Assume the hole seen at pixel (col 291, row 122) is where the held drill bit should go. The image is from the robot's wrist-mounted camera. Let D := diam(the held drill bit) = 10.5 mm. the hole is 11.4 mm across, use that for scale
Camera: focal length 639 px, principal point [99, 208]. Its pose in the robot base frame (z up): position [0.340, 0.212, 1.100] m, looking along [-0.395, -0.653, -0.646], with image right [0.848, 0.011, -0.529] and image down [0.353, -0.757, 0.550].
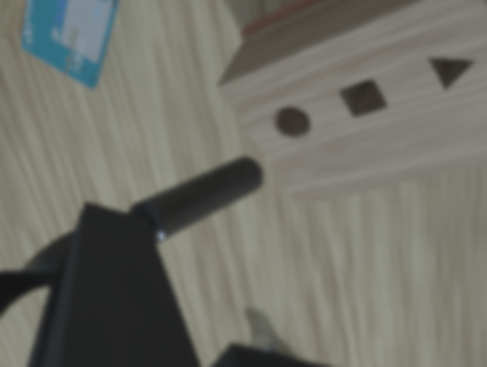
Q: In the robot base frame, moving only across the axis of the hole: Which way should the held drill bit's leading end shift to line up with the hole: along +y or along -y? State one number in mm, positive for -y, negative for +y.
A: 9.0

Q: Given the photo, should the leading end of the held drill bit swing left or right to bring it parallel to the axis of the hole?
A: left

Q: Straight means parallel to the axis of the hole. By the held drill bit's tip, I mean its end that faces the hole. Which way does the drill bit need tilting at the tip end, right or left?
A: Left

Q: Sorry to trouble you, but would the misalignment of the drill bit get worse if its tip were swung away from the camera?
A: Yes

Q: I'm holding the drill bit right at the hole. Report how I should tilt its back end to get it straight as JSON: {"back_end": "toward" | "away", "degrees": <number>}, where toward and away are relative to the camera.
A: {"back_end": "away", "degrees": 17}

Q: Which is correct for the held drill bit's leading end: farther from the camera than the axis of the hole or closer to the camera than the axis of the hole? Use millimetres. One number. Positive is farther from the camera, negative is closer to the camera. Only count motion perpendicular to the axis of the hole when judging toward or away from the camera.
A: -8.4

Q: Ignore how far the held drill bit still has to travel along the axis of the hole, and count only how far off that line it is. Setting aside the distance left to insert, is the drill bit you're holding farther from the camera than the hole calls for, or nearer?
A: Nearer

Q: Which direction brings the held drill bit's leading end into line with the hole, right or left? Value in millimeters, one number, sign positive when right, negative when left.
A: 4.9

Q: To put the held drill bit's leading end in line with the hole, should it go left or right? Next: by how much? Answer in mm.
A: right, 4.9 mm

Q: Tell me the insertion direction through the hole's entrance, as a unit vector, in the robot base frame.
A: [-0.10, 0.12, -0.99]

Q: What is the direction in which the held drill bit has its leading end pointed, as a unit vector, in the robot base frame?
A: [0.21, -0.21, -0.95]

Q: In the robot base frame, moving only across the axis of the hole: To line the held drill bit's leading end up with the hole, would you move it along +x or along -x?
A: +x
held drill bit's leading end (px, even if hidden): [248, 174]
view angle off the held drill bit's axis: 34°
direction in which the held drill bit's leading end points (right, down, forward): [0.68, -0.29, 0.67]
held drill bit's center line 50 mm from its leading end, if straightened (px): [179, 318]
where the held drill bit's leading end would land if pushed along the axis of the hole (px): [285, 96]
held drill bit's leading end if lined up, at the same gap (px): [256, 201]
